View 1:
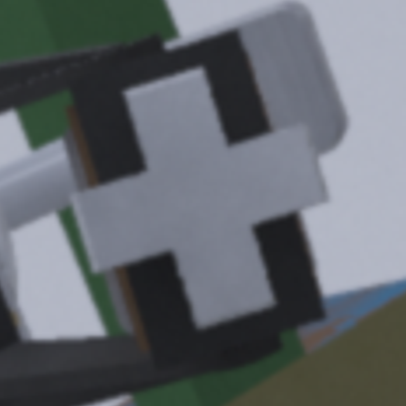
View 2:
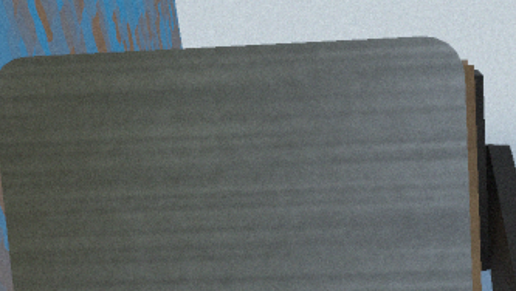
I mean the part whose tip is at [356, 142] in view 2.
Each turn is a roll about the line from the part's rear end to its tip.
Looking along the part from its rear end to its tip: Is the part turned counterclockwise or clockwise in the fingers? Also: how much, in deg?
counterclockwise, 4.7°

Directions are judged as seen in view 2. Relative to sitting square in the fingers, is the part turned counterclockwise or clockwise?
counterclockwise

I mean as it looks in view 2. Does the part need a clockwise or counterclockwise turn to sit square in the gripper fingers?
clockwise
